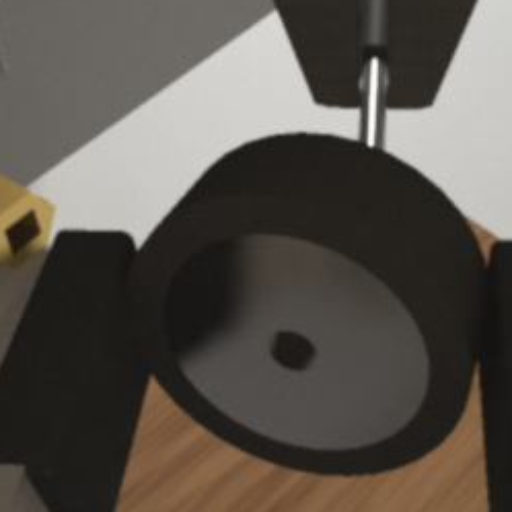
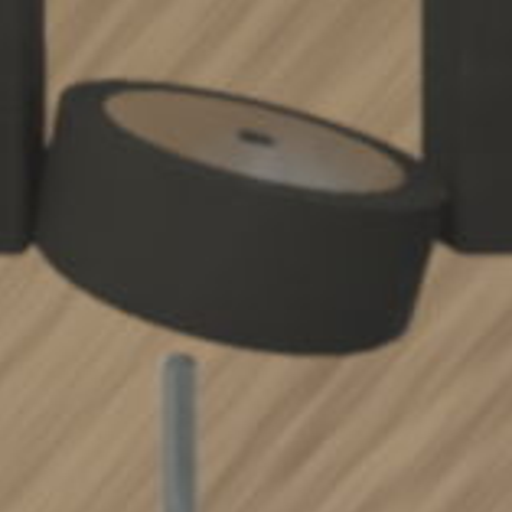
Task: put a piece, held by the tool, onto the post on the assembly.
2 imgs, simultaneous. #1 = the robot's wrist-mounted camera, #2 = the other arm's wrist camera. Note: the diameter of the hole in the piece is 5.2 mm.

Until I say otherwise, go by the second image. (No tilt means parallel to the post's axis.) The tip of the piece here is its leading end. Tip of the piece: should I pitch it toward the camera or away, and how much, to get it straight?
Toward, 12°

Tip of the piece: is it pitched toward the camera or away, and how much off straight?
Away, 12°

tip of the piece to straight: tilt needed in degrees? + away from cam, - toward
-12°

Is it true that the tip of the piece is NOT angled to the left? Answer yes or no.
no

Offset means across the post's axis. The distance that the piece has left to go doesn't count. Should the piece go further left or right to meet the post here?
left

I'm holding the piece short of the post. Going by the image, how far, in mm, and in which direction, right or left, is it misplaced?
3.8 mm, right
